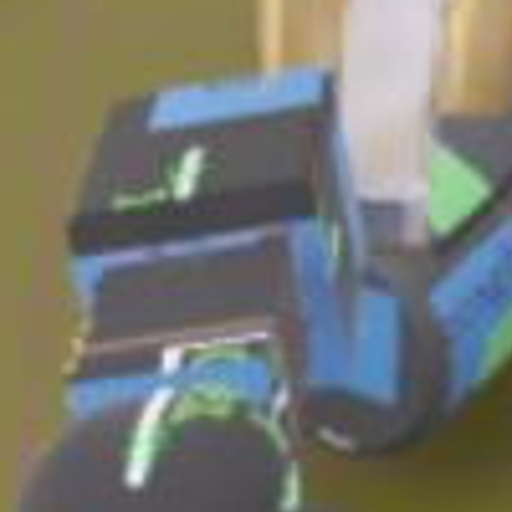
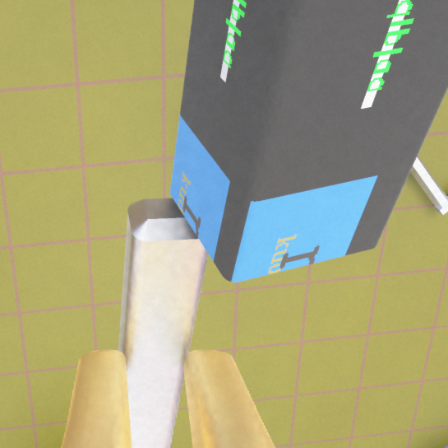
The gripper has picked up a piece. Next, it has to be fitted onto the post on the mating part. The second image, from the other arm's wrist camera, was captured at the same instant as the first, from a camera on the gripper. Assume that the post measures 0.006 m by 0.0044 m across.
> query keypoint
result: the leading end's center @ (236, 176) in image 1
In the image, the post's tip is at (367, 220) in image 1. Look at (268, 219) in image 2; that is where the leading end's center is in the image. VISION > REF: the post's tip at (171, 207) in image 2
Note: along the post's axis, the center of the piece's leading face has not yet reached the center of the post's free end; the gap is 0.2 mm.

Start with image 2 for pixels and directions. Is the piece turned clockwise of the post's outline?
No.

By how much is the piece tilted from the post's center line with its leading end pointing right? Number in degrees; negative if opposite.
0

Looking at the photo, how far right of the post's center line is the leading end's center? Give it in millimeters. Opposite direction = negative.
7

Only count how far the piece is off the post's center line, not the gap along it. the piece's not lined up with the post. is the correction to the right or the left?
to the left

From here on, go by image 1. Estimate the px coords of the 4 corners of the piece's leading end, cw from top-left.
(104, 100), (331, 62), (368, 252), (143, 289)

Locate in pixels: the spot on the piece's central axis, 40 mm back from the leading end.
(171, 453)

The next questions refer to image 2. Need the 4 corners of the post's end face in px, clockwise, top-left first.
(143, 199), (193, 196), (199, 216), (147, 219)

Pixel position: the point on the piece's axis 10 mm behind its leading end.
(302, 95)

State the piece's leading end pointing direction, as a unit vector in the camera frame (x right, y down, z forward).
[-0.01, 0.72, 0.69]

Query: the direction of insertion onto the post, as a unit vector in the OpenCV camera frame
[0.00, 0.72, 0.69]

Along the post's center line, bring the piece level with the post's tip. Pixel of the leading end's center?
(267, 221)

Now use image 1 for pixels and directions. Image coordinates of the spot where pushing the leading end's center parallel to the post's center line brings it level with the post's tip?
(236, 176)
